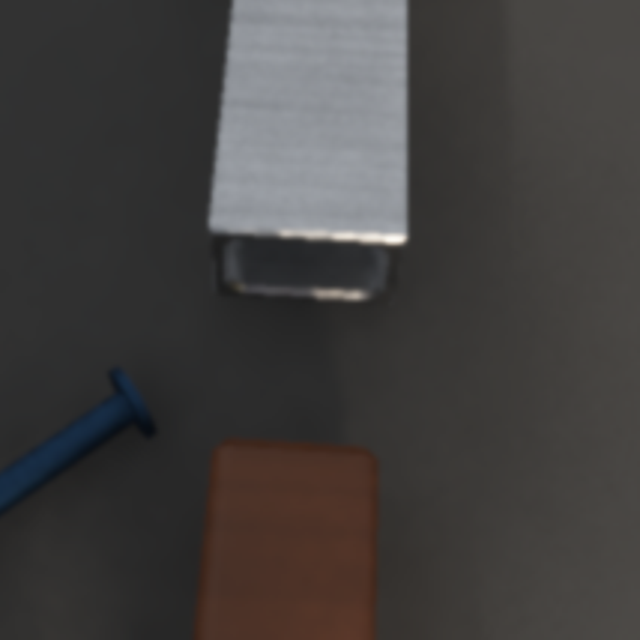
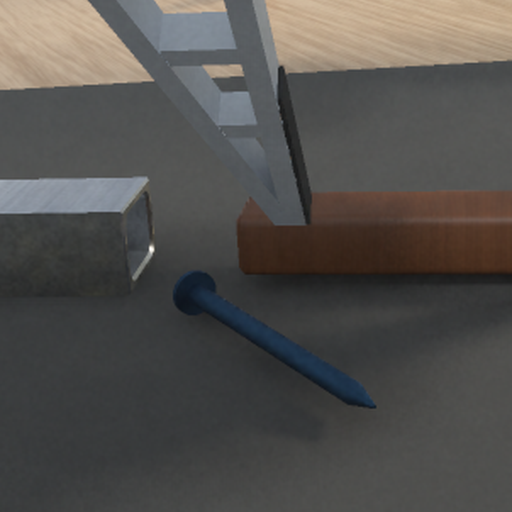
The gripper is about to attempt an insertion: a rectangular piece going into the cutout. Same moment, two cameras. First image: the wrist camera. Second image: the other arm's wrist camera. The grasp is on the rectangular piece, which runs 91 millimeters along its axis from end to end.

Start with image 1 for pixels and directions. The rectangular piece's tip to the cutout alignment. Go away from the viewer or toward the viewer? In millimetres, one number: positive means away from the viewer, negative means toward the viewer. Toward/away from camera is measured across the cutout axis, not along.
0.1

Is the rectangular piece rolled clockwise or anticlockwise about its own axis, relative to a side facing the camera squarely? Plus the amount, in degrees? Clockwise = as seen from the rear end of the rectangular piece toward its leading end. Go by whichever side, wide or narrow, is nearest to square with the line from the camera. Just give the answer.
0 degrees

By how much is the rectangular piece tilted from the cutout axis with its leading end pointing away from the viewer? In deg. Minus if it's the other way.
0

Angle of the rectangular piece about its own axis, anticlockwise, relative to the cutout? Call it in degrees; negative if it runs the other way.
0

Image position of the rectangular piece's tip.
[295, 458]

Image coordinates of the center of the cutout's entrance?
[305, 269]

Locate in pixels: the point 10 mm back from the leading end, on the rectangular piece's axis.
[288, 575]

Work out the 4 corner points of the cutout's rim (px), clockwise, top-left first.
[228, 239], [385, 248], [377, 297], [230, 289]

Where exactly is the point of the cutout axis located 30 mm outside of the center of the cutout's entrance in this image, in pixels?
[288, 588]

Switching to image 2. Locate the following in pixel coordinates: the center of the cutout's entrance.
[140, 234]

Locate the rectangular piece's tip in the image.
[244, 232]

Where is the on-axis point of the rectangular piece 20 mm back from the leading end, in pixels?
[356, 232]

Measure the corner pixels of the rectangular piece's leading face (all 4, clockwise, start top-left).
[249, 196], [252, 244], [239, 270], [235, 221]

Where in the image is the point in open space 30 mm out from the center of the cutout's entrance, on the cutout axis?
[306, 232]

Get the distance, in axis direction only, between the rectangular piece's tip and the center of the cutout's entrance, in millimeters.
18.9

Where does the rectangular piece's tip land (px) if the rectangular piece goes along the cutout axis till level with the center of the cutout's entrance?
[140, 234]

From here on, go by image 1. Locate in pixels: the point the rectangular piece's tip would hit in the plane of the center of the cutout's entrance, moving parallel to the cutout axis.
[305, 269]

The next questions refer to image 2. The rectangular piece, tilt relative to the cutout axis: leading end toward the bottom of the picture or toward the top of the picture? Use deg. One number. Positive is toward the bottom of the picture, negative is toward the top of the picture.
-1
